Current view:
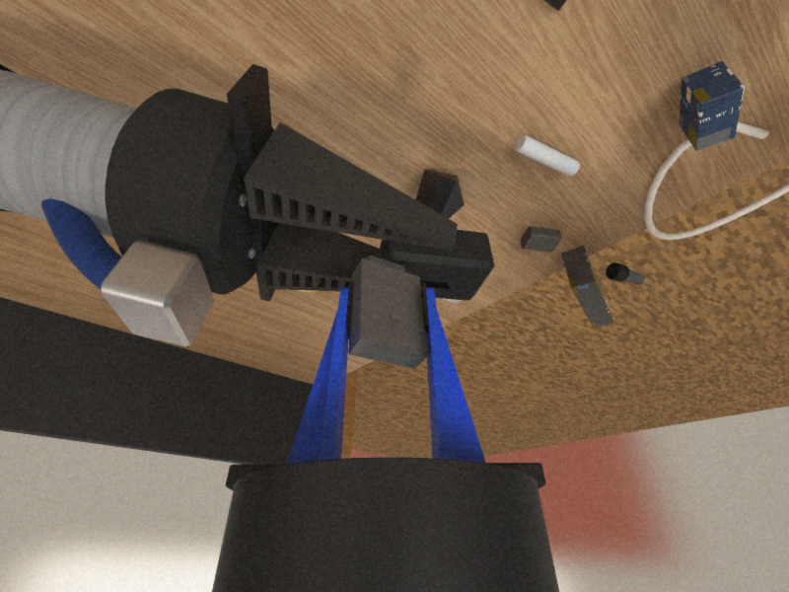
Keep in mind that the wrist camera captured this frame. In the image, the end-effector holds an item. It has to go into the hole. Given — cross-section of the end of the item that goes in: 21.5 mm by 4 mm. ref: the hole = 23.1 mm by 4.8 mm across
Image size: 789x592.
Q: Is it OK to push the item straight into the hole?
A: Not yet. Swing the item's tail end 7 degrees to the far side, pivoting on its tip. Twist it 15 degrees counterclockwise, as seen from its tail end. Move the item 18.0 mm right and 18.2 mm to the far side. Then slide it straight in.
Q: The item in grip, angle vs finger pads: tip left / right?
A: left
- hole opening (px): [428, 284]
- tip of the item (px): [385, 263]
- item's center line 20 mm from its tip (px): [387, 300]
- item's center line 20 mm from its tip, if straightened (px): [386, 304]
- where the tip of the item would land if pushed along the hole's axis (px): [385, 262]
